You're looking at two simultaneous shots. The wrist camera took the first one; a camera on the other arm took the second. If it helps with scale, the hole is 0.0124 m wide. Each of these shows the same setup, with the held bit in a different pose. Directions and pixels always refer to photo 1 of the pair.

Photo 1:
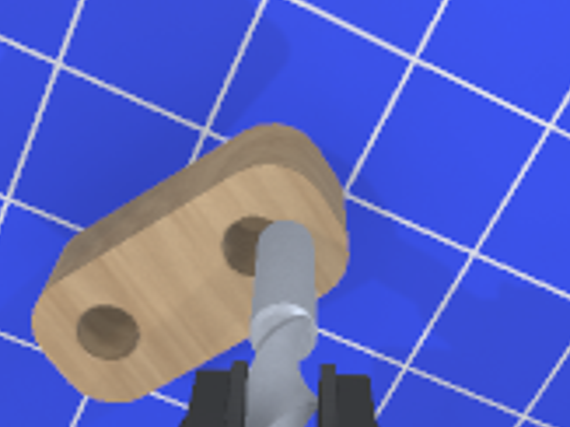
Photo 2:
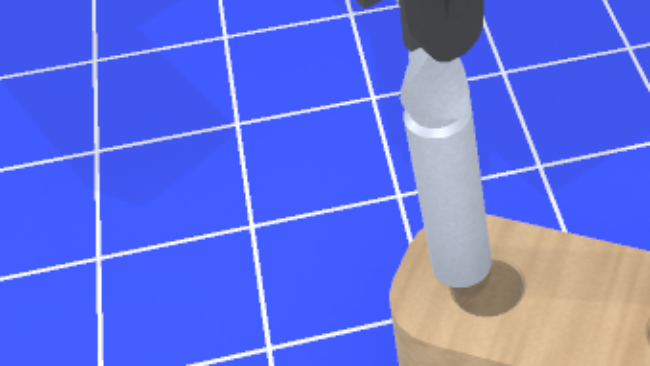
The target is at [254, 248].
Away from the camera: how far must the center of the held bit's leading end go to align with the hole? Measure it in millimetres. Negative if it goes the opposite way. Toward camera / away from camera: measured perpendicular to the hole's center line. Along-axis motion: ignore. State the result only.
1.5

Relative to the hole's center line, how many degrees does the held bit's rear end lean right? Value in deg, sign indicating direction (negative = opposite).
0

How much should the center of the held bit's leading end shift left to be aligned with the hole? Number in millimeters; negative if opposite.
5.8
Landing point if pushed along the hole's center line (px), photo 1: [285, 243]

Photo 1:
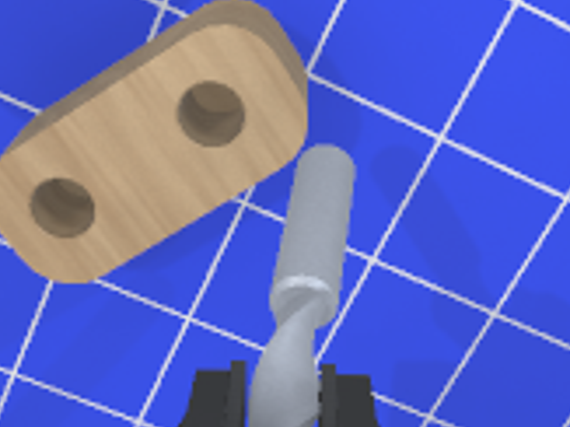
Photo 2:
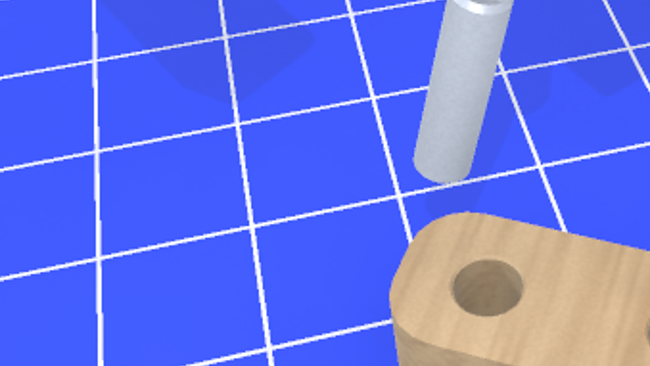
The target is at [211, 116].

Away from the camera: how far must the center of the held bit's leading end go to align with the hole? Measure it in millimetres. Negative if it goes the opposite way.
-4.4

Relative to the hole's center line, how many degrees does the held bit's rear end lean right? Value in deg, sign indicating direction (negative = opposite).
-4

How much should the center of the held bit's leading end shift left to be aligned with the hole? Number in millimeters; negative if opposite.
22.1
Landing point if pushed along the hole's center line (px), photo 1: [325, 152]
